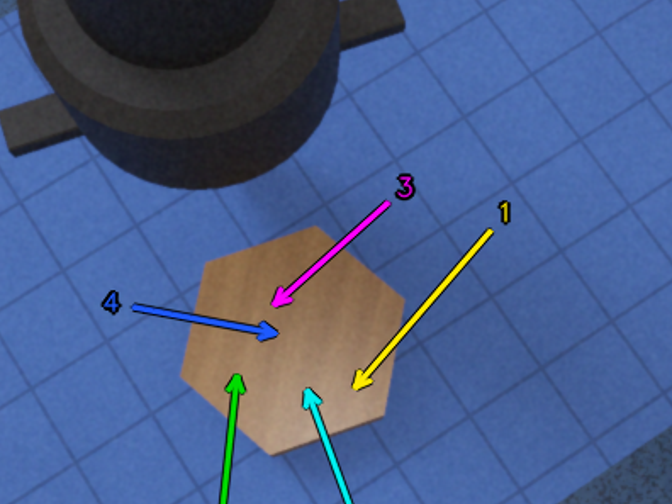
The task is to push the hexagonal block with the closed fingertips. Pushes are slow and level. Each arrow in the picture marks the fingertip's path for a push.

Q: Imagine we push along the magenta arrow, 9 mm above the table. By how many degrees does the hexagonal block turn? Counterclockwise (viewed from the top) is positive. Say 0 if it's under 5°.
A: 23
